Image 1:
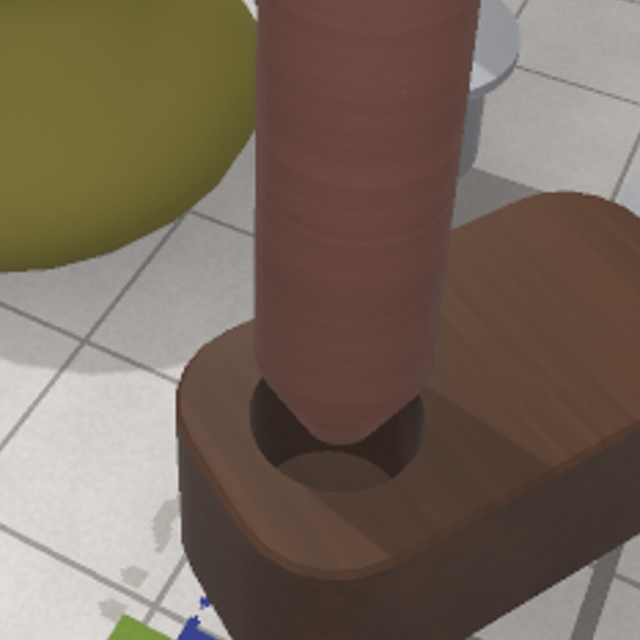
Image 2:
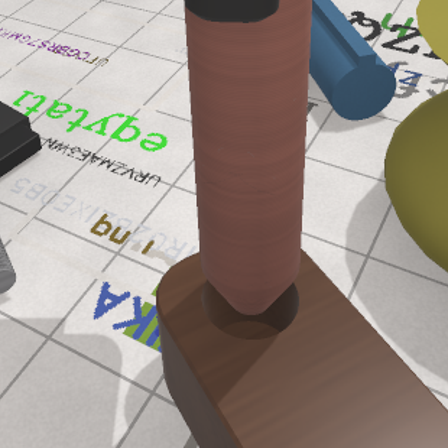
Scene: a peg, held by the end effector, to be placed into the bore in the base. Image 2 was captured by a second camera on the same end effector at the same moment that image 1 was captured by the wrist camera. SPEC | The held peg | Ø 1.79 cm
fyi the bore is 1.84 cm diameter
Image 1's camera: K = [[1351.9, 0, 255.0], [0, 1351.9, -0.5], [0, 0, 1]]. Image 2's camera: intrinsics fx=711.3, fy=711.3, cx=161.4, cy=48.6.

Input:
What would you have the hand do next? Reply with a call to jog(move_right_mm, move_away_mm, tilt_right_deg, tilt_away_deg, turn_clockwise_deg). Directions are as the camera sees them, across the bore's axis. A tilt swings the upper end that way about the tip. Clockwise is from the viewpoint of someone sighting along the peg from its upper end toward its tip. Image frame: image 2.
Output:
jog(0.0, 0.2, 0, 0, 0)
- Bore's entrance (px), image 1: [337, 414]
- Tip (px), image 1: [339, 413]
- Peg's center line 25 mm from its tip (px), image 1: [350, 245]
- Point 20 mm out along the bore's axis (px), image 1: [345, 283]
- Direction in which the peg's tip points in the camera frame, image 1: [-0.01, 0.81, 0.59]
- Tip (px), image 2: [250, 297]
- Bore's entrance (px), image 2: [250, 297]
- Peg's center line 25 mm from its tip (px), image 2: [249, 201]
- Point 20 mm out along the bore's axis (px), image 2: [249, 221]
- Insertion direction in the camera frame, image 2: [0.07, 0.85, 0.53]
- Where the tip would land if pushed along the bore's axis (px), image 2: [250, 298]
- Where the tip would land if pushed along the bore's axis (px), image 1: [339, 414]
